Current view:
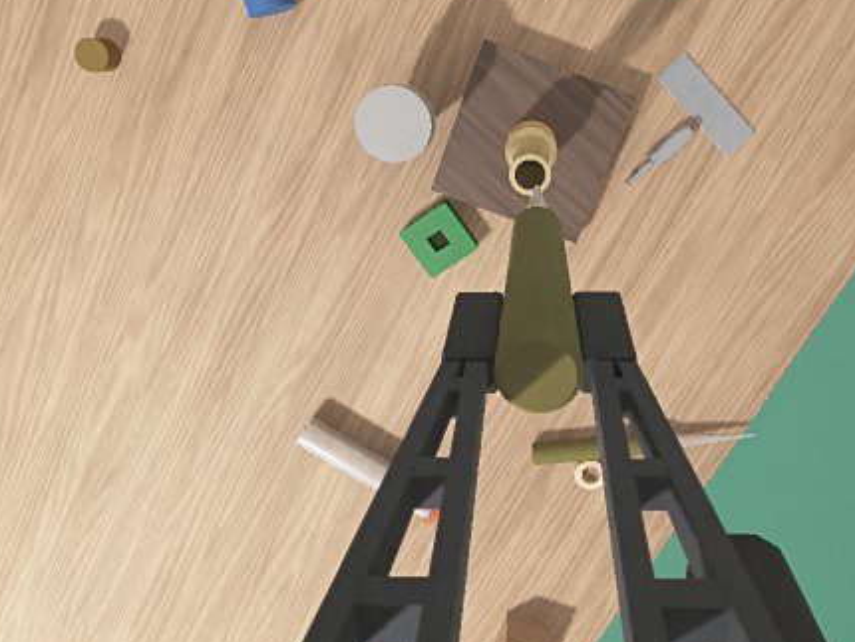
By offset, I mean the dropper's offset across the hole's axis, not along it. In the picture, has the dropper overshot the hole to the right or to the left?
It has overshot to the right.
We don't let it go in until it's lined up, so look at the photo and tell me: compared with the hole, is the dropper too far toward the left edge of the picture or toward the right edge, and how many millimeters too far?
Toward the right edge, 2.7 mm
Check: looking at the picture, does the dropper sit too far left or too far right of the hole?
Too far right
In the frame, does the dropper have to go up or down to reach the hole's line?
It has to go down in the frame.
